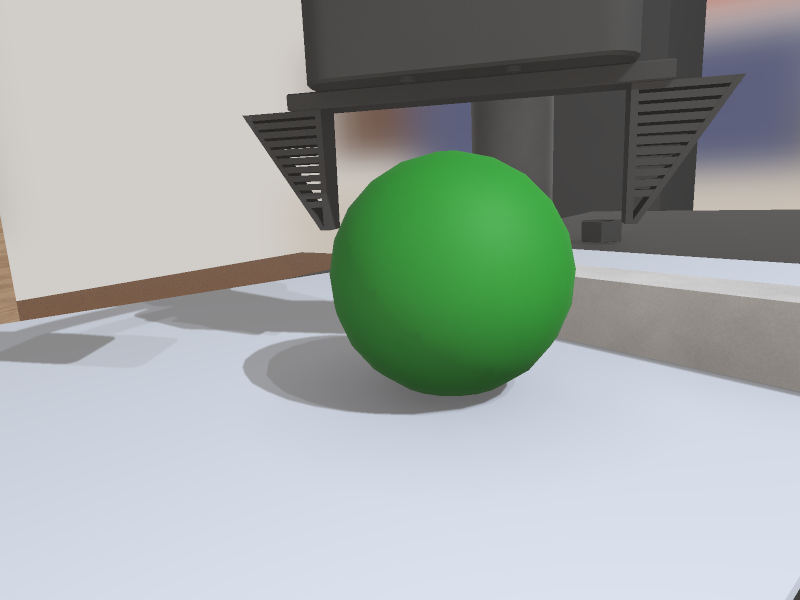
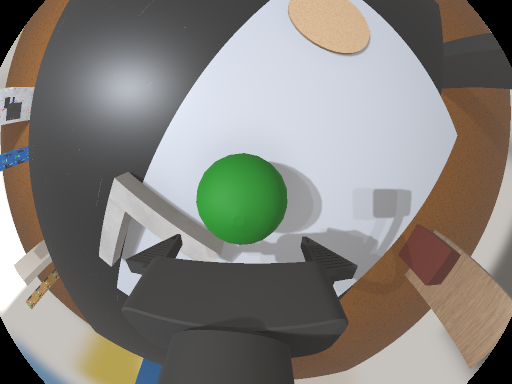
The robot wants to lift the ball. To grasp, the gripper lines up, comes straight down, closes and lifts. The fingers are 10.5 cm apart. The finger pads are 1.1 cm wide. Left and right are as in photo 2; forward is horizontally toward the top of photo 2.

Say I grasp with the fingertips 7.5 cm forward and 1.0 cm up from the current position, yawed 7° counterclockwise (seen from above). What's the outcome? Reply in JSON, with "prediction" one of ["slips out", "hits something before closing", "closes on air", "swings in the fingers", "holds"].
{"prediction": "closes on air"}
